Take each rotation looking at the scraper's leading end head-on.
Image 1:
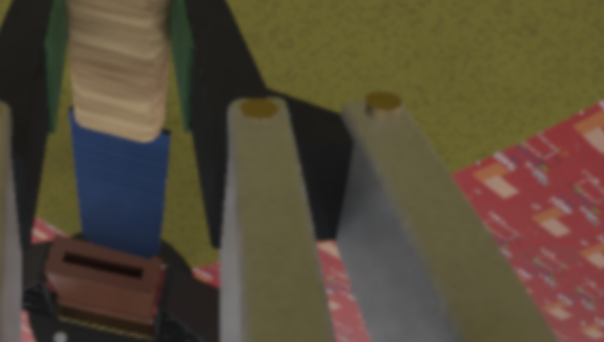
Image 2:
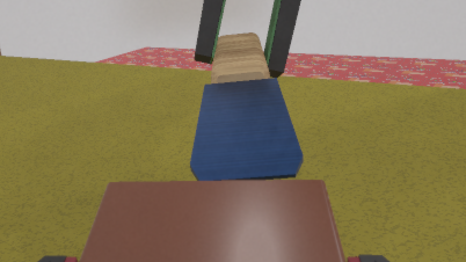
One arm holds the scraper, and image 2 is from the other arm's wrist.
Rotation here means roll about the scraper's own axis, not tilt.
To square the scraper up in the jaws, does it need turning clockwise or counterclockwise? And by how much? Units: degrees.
18° clockwise
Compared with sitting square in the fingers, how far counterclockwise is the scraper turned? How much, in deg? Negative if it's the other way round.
18
